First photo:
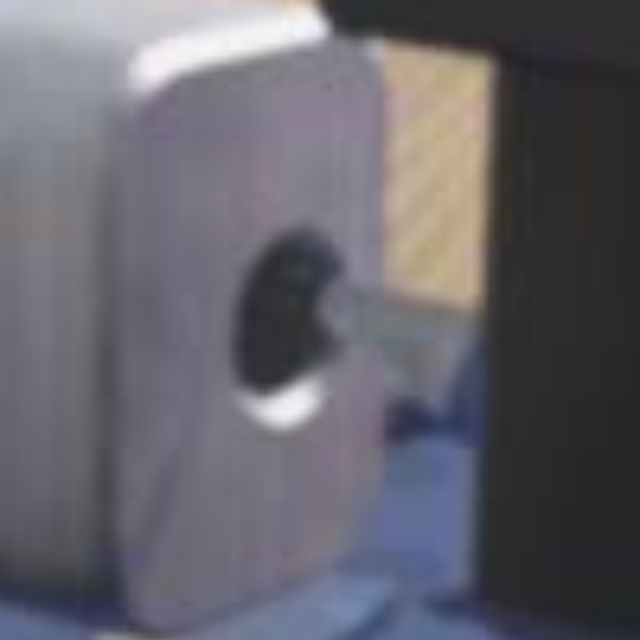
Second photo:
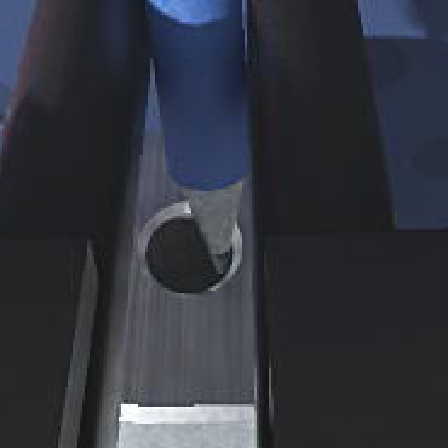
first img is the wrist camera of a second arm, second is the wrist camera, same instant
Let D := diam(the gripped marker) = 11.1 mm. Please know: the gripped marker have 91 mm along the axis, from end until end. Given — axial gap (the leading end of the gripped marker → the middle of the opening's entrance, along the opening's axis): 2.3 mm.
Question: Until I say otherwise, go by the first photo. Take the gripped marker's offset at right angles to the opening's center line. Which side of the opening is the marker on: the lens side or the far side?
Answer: the lens side

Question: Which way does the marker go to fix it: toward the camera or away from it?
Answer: Away from the camera, 6 mm.

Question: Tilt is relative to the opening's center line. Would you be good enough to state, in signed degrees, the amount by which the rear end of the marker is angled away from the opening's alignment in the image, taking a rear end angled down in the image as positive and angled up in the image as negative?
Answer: +12°

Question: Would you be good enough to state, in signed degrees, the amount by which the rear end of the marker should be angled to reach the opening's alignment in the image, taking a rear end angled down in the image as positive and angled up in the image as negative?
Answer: -12°

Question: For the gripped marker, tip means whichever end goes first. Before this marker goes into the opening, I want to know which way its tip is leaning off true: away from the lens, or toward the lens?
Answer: Toward the lens

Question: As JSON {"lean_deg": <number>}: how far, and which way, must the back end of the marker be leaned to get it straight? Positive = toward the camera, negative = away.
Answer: {"lean_deg": 7}

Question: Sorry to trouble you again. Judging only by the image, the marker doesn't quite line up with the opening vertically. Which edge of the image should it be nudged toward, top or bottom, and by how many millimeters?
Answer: Bottom, 3 mm

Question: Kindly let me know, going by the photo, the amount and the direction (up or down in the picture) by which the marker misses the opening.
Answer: Up, 3 mm

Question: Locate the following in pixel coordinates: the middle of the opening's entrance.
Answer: (291, 324)

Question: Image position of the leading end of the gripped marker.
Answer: (280, 275)

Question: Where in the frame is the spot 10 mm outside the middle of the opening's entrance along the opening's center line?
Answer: (398, 346)

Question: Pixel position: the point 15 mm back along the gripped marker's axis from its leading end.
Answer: (445, 353)

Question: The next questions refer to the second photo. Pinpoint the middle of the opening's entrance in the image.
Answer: (189, 247)

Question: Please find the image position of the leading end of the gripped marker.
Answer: (221, 270)

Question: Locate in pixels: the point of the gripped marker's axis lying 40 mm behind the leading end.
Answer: (195, 16)

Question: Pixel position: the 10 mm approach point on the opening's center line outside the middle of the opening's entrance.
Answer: (185, 206)

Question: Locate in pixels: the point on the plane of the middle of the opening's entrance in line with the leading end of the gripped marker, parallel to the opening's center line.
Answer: (221, 279)

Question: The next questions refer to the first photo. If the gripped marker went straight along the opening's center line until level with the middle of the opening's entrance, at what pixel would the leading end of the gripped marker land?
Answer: (255, 270)
